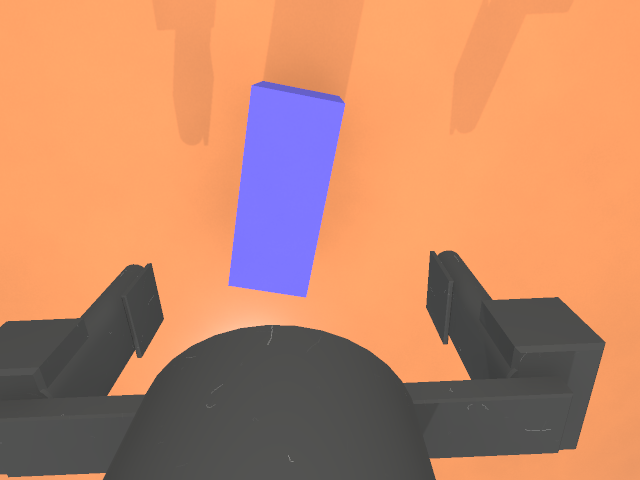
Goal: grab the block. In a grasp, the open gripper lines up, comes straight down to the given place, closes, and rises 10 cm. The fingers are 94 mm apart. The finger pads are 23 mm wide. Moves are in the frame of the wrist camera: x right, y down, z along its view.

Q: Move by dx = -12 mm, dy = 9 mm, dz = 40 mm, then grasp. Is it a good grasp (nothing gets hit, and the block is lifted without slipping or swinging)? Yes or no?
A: No

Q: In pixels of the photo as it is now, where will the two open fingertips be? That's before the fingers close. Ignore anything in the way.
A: (166, 301) and (377, 291)

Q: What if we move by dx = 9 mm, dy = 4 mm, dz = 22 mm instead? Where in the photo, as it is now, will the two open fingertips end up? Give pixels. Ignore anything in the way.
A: (203, 294) and (436, 284)

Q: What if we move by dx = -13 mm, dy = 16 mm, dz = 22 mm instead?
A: (147, 324) and (381, 314)

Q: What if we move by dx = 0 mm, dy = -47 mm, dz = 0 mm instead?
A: (158, 155) and (427, 143)

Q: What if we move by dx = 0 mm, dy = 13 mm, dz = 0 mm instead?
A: (158, 329) and (427, 317)

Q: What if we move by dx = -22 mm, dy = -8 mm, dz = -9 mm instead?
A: (80, 271) and (366, 258)

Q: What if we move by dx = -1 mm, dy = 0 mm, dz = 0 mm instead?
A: (156, 291) and (426, 279)

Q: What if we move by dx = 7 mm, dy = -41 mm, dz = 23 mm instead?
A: (198, 182) and (430, 171)
